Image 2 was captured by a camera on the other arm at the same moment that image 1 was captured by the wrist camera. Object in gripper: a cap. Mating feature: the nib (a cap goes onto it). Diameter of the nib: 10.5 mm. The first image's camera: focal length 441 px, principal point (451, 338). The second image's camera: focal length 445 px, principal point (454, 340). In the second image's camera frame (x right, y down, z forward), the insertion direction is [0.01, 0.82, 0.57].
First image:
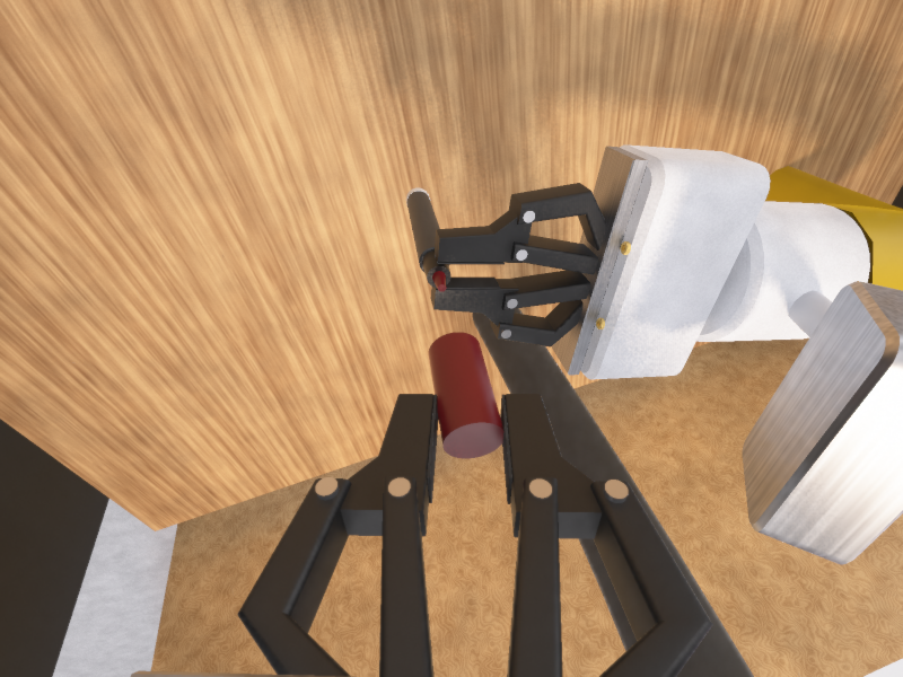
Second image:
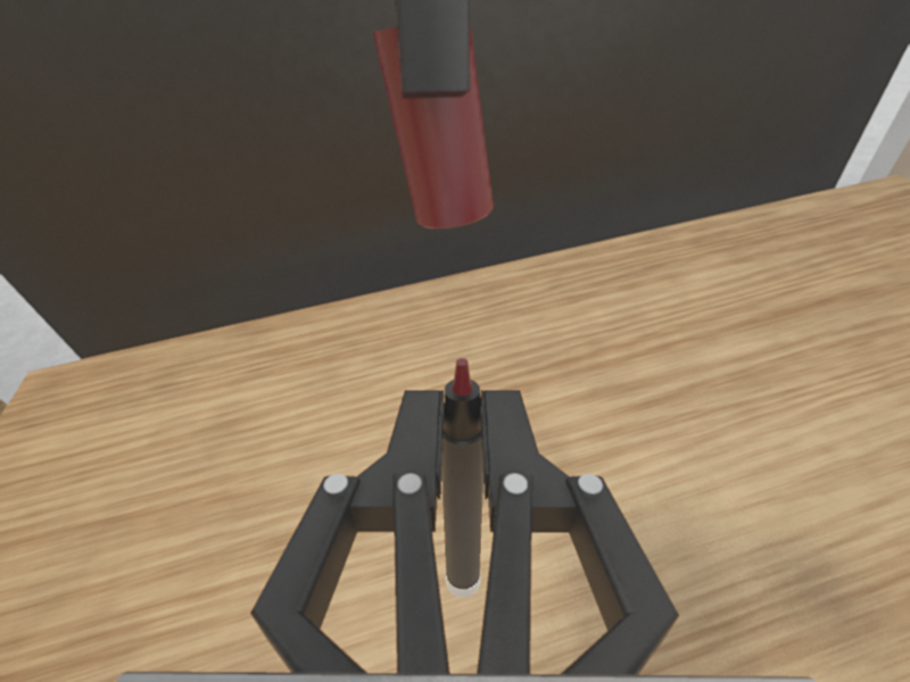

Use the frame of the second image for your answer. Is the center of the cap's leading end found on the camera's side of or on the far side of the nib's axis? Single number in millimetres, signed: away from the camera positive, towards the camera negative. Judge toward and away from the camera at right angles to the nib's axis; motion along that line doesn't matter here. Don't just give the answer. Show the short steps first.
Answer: The second image: leading end at (454, 213), nib at (462, 361)
The first image: leading end at (454, 350), nib at (442, 288)
Let g be the gap along the axis, d the offset away from the second image's camera, and s the offset to the right in the second image
s ≈ -1.4 mm
In the second image it looks 30.3 mm out along the axis: 0.8 g + 0.6 d = 30.3
In the first image it looks -1.4 mm across the axis (right is positive): -0.95 d + 0.3 s = -1.4
Solving: g = 37.1 mm, d = 1.0 mm
Answer: +1.0
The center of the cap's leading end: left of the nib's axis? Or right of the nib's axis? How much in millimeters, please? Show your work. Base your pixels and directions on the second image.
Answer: Leading end at (454, 213), nib at (462, 361)
Gap along the axis ≈ 37.3 mm
Pushed straight on, it lands at (456, 359)
Its miss has a component of 5.5 px left
Scale that way ≈ 3.99 px/mm
Offset = 5.5 / 3.99 = 1.4 mm
Answer: Left, 1.4 mm
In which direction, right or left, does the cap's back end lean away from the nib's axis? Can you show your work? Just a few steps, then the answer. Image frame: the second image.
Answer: Leading end at (454, 213)
20 mm back along its center line: (435, 104)
If it were straight, that would be at (453, 102)
The difference has a component of 18.0 px left
At about 5.6 px/mm, that's 18.0 / 5.6 = 3.2 mm
Its back end leans asin(3.2 / 20) = 9° that way, so its leading end points right
Answer: Left
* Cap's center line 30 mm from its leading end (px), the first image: (472, 434)
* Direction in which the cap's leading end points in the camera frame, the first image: [-0.15, -0.69, 0.71]
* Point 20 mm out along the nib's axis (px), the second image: (461, 290)
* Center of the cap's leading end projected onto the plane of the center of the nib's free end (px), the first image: (439, 291)
